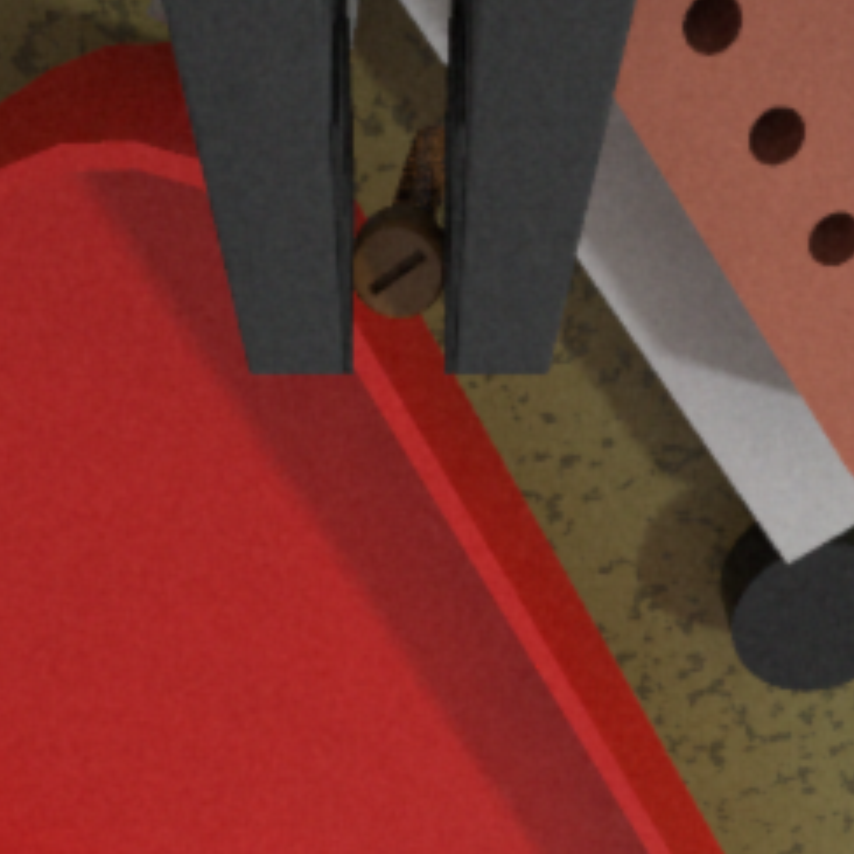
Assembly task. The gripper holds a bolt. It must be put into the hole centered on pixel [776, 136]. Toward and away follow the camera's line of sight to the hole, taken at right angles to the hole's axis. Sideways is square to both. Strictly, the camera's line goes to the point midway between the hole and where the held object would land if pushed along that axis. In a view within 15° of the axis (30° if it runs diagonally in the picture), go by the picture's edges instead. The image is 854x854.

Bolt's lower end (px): [433, 147]
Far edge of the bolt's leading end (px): [440, 168]
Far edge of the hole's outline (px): [782, 163]
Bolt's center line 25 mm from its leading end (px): [401, 257]
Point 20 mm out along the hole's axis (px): [819, 215]
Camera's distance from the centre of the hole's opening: 16.5 cm
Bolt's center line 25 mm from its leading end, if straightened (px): [438, 256]
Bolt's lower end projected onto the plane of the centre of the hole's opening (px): [431, 118]
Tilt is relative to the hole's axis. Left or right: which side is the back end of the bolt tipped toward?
Left
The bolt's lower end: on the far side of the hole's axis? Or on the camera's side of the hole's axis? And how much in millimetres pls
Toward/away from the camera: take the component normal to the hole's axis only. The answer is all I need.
Camera's side, 13.6 mm
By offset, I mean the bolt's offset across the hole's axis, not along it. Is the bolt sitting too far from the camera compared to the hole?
No
